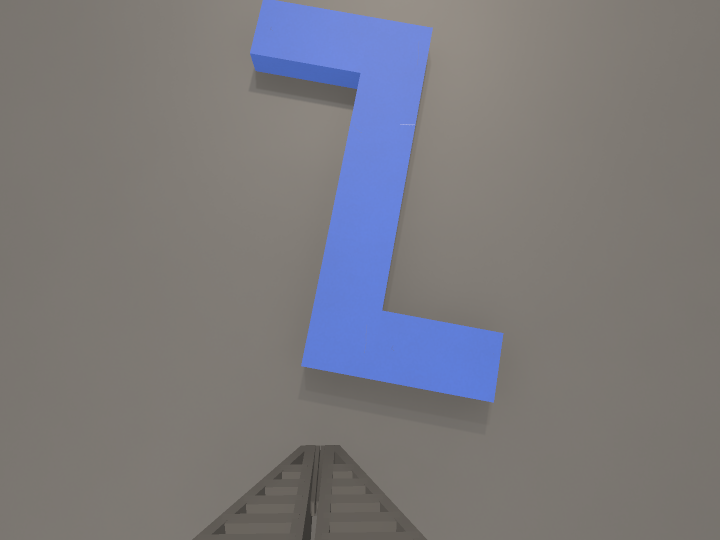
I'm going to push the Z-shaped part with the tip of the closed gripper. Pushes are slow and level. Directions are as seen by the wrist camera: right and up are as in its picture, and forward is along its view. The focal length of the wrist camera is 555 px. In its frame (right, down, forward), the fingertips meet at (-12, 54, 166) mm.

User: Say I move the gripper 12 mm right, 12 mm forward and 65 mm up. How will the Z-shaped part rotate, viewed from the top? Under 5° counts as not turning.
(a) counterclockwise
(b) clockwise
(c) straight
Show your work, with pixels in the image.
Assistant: The push goes from (320, 451) to (360, 235).
In the image, it goes mostly up.
The center of mass is at (370, 192).
The push's line passes through the center of mass.
Pushing up, through the center of mass, slides it with almost no turn.
Answer: c
